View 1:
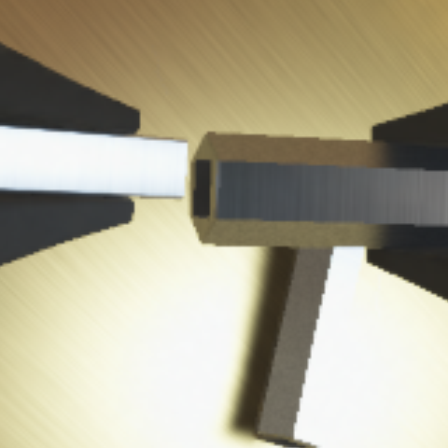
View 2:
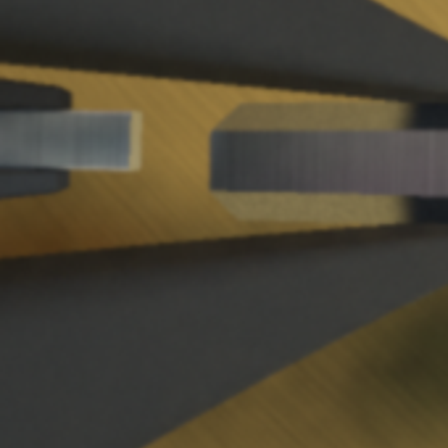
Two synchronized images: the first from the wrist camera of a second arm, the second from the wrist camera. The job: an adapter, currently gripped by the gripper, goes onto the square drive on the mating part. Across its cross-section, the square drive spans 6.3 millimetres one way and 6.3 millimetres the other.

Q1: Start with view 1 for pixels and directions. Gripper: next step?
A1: Tilt the adapter's rear end 30° farther from the camera, pivoting on its leading end. Shift the adapter 2 mm up in the image and 5 mm closer to the camera. Then slide it straight on.
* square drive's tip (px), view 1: (164, 168)
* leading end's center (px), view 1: (202, 188)
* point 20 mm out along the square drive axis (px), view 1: (285, 176)
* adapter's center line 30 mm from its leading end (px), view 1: (435, 197)
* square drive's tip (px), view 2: (135, 140)
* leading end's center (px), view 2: (236, 161)
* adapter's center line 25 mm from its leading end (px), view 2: (424, 163)
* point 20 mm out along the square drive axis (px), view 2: (309, 145)
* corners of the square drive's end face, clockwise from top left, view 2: (131, 110), (142, 111), (140, 169), (129, 171)
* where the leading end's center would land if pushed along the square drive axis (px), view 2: (143, 159)
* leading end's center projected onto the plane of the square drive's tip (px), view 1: (131, 185)

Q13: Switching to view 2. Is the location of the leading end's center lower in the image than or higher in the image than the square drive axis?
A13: lower

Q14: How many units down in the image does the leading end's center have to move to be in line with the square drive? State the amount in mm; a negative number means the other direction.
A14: -2
